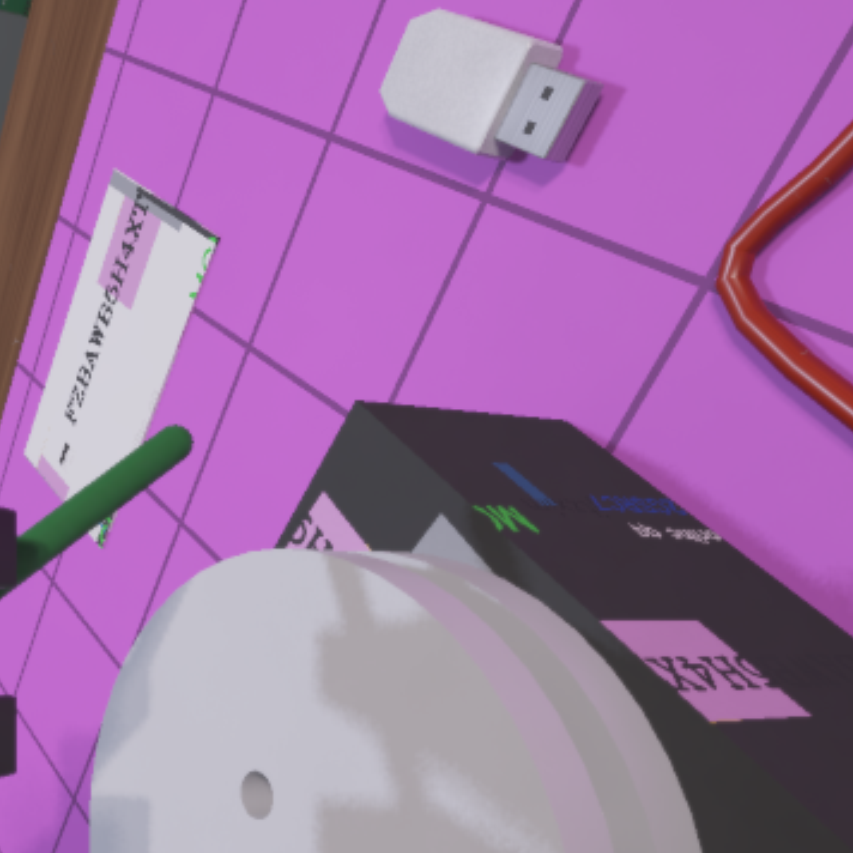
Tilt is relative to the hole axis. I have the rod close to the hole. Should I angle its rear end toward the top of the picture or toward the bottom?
Top

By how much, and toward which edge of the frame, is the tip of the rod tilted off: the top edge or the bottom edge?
35° toward the top edge

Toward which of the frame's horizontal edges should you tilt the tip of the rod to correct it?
Toward the bottom edge

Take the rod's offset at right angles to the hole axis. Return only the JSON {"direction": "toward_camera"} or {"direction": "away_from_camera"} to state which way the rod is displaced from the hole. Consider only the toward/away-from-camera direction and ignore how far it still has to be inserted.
{"direction": "toward_camera"}

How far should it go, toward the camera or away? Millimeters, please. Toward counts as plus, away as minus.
-5 mm

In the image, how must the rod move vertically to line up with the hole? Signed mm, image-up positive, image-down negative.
-48 mm

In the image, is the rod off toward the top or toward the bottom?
Top
